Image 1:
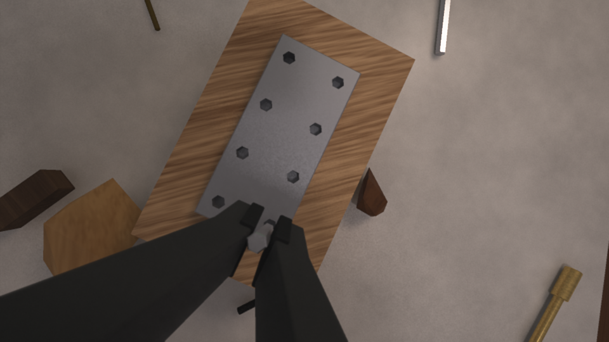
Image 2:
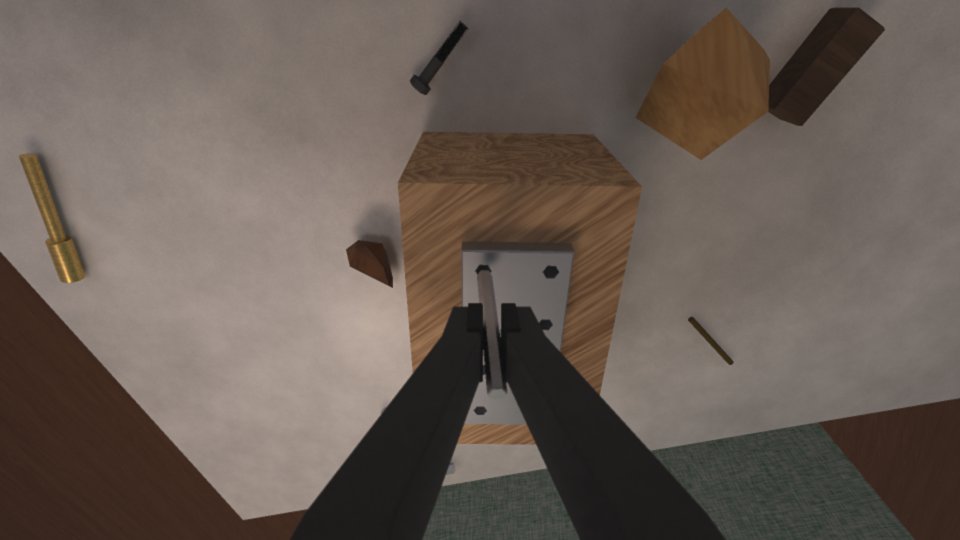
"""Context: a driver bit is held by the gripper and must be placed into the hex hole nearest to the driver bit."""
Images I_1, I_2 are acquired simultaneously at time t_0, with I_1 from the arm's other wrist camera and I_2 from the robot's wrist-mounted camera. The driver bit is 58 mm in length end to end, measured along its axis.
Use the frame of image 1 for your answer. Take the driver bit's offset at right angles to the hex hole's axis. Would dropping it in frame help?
No
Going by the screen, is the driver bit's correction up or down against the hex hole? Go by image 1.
The correction is up on the screen.
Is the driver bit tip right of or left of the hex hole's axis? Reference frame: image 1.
Left
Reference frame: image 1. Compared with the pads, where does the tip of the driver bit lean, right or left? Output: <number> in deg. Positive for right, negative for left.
3
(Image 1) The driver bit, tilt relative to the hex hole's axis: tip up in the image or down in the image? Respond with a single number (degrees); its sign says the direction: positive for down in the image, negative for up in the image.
7
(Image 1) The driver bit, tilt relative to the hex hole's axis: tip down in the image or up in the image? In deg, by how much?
Down, 7°
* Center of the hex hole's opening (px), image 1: [269, 225]
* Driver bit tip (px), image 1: [267, 229]
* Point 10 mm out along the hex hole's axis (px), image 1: [269, 229]
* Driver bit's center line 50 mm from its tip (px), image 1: [258, 240]
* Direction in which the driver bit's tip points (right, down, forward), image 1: [-0.08, 0.14, 0.99]
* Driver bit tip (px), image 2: [484, 275]
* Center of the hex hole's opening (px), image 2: [483, 271]
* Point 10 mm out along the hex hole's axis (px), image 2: [483, 284]
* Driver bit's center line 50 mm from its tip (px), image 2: [495, 374]
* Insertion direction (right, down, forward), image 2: [0.00, -0.50, 0.87]
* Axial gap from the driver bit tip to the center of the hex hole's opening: 0.0052 m
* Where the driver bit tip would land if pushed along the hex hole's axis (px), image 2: [484, 268]
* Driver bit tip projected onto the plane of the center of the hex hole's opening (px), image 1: [268, 227]
